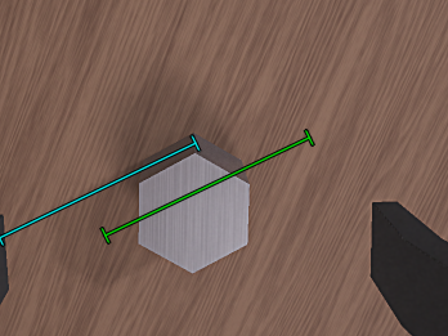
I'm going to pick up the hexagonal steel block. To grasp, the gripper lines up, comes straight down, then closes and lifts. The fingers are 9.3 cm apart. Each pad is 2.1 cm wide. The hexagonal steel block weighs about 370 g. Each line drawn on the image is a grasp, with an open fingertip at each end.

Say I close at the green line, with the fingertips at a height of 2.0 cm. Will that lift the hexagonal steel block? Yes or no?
Yes
